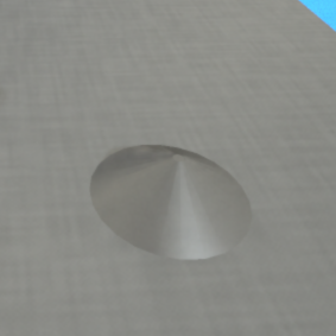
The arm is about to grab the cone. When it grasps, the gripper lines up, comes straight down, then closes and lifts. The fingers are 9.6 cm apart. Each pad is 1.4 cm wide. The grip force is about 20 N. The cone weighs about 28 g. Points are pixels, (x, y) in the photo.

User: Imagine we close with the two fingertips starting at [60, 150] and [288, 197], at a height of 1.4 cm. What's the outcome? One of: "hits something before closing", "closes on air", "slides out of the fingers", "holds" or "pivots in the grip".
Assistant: slides out of the fingers
